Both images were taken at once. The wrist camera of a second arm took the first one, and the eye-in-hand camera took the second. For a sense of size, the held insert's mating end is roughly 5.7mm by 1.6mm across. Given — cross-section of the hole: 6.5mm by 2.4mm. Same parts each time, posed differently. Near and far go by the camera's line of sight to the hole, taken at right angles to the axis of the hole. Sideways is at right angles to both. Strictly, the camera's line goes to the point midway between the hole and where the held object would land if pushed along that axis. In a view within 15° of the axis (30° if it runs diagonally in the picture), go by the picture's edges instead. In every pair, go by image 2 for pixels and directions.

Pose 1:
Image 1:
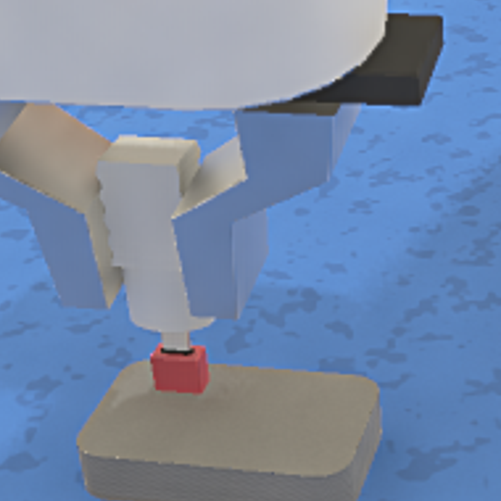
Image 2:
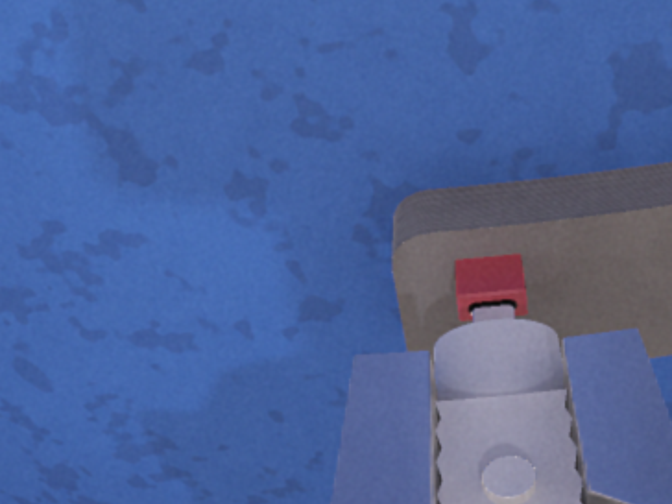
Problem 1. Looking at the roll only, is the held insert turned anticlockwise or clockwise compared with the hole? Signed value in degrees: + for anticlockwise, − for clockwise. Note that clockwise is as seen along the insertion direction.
0
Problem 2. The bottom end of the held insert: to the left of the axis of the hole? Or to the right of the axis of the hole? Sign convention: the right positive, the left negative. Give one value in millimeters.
0.0
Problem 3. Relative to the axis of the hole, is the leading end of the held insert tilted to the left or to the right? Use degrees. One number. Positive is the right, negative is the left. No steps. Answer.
0
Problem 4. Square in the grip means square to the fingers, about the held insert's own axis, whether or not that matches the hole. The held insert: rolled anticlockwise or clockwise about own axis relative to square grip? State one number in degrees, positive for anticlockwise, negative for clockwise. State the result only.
0

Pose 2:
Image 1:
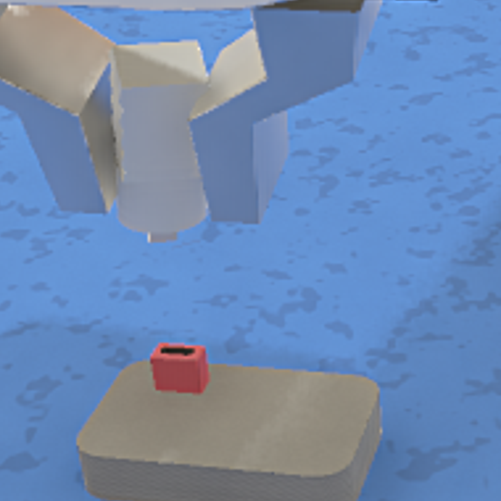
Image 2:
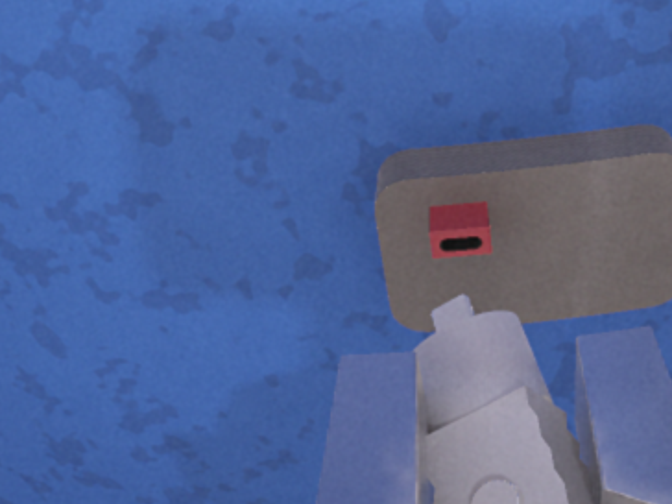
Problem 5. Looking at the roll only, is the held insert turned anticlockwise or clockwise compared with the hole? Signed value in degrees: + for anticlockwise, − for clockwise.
28
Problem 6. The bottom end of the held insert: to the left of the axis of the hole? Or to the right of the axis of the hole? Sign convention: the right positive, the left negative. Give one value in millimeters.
-2.0
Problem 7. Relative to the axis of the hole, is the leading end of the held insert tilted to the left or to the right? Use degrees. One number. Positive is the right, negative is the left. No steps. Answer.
-13
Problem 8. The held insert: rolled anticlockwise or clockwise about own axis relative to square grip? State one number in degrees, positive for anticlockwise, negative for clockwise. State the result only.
26

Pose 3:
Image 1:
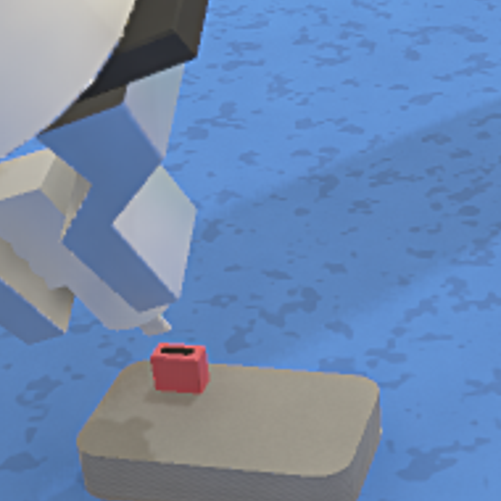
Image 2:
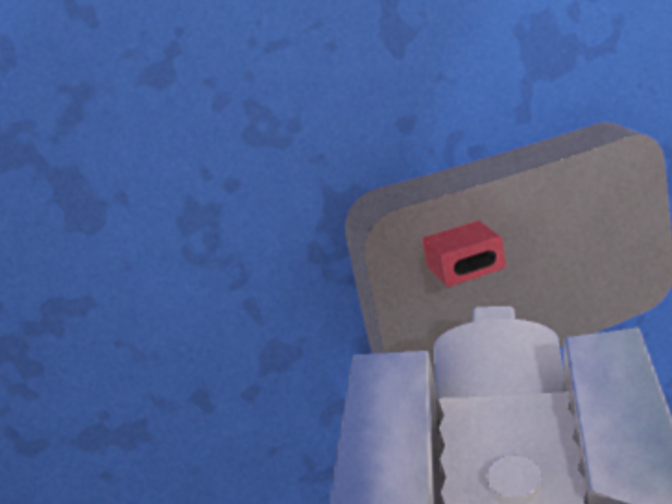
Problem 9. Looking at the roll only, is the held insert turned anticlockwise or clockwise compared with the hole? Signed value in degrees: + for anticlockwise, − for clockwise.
-4
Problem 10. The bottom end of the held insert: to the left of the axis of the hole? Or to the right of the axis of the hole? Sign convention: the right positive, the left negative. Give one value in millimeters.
-3.4
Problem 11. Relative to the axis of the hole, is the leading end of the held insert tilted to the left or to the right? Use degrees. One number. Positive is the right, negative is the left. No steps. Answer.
28
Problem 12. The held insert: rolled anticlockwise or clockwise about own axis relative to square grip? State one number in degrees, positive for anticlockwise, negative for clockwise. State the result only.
-4

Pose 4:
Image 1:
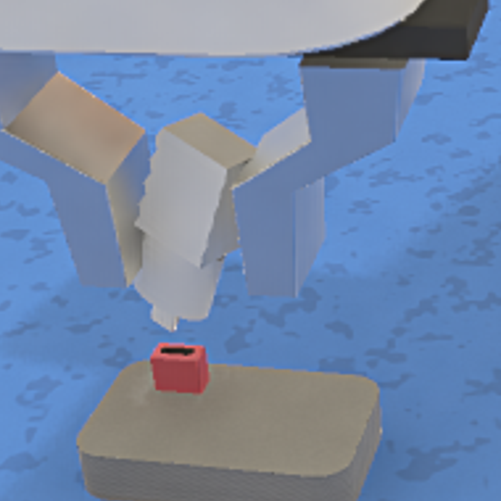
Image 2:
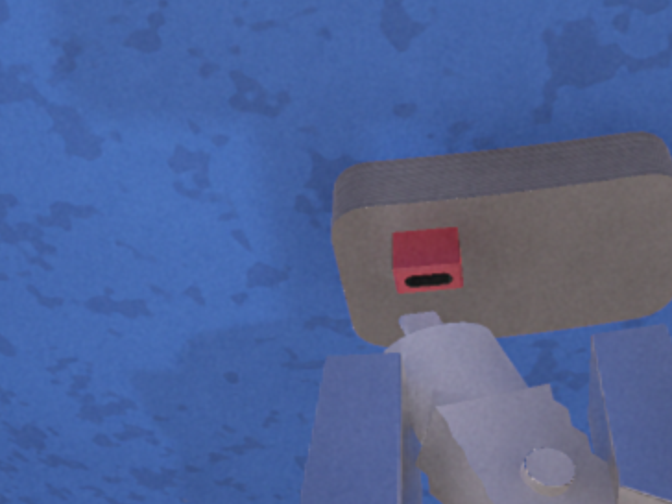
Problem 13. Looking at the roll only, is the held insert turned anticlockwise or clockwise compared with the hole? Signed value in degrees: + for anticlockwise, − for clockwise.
-20
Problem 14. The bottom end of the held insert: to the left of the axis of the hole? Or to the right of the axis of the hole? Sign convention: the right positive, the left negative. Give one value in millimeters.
-1.8
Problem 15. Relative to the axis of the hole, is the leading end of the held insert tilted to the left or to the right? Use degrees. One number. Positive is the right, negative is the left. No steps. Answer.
-21
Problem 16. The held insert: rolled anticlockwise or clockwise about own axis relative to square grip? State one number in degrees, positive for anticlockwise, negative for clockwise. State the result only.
-20
